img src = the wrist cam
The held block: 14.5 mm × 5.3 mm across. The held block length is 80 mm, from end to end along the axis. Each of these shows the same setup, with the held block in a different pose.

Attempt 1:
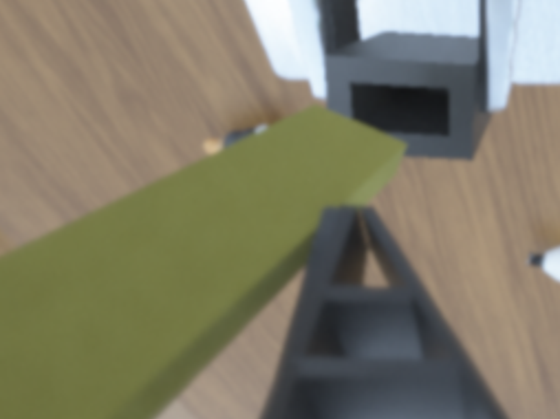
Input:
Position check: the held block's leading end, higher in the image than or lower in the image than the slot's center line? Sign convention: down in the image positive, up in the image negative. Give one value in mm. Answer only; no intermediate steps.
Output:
-1.7

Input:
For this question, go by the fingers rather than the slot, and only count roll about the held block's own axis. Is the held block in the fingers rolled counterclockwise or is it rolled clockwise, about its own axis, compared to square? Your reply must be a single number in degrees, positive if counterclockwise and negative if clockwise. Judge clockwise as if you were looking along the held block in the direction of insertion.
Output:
-20.6

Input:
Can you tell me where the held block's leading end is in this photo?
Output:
[356, 139]

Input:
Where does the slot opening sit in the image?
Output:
[400, 109]

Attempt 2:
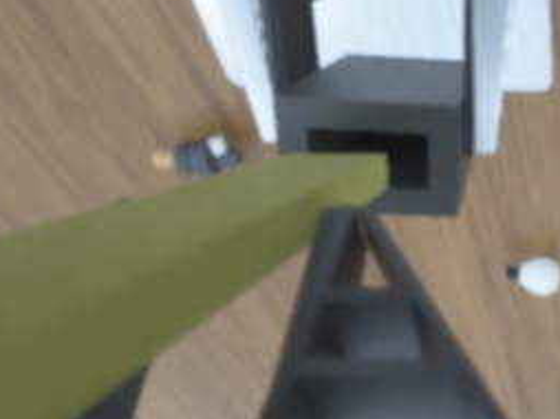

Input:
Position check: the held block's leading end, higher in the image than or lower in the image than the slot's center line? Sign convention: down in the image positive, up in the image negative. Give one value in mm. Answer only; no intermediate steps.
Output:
0.5

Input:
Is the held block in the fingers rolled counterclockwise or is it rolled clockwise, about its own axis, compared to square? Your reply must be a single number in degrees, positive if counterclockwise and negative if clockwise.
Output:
1.9

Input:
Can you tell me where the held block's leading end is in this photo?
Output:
[338, 171]

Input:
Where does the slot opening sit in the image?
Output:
[368, 159]

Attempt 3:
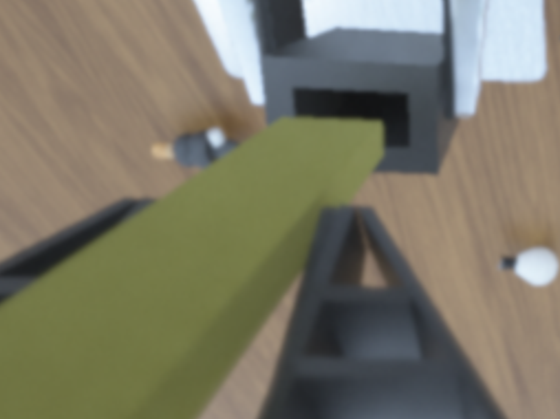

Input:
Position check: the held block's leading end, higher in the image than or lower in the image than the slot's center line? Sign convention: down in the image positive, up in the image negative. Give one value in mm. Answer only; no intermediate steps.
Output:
0.0

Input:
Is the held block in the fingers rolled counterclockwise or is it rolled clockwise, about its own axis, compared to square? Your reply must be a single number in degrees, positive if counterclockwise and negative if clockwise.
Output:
0.0

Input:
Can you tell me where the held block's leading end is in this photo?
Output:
[333, 136]

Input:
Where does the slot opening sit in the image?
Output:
[352, 118]

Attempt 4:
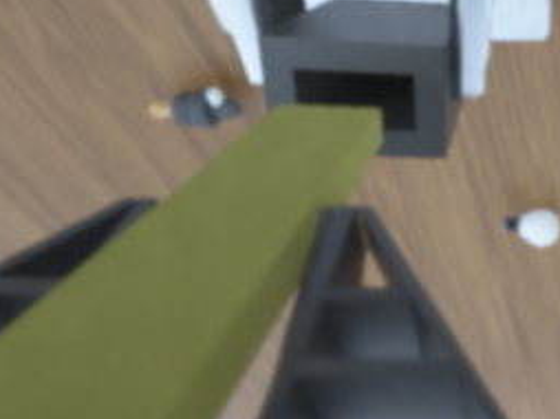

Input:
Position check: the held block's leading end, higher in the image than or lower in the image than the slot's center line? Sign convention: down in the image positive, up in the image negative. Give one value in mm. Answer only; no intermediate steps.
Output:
1.0

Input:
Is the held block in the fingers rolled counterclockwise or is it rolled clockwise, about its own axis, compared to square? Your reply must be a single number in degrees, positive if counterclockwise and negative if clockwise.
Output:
0.0

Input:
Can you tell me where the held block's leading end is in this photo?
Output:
[331, 123]

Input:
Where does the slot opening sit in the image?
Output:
[355, 100]

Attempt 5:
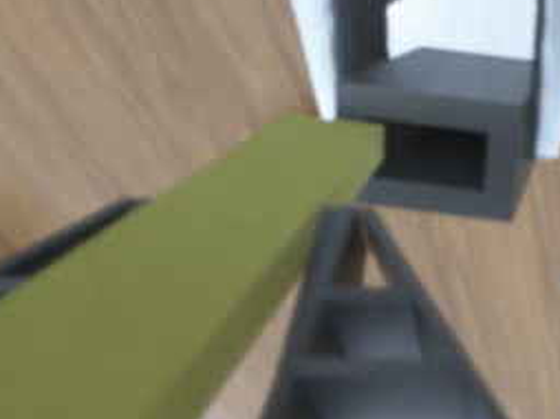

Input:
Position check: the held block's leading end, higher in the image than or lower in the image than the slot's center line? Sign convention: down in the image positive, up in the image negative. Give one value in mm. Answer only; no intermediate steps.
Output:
-2.9

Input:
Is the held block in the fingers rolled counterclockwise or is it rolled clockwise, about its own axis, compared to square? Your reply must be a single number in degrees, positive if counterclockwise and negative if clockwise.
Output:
-4.8

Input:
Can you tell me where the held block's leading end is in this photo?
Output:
[333, 136]

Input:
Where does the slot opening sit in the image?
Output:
[425, 154]

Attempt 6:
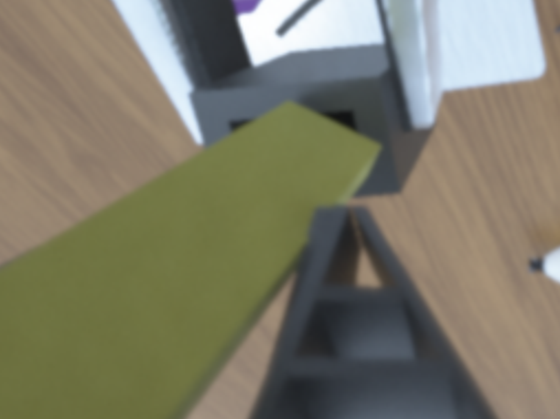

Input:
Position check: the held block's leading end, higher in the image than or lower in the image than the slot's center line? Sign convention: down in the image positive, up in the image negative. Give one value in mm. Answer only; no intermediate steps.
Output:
-1.7

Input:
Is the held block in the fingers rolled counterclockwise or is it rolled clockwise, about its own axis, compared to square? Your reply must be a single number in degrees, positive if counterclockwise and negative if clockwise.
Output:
-25.8

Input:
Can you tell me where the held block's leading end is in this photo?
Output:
[329, 138]

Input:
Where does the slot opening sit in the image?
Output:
[298, 145]

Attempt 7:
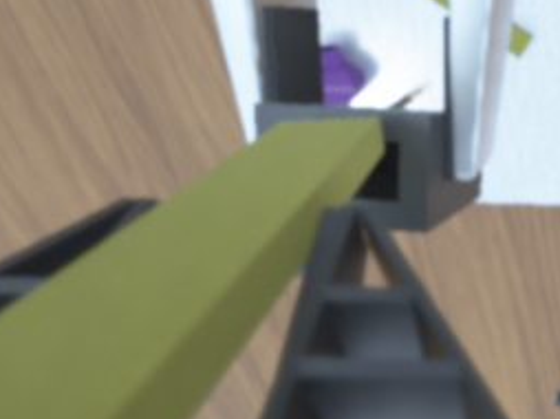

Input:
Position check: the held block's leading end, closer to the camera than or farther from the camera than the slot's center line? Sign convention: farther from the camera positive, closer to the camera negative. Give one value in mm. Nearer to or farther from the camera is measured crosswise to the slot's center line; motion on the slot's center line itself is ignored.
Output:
-1.6

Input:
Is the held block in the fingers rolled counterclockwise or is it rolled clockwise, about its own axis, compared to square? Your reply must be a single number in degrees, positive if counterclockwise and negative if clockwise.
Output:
5.5

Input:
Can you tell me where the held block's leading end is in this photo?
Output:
[333, 136]

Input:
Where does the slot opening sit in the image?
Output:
[340, 168]
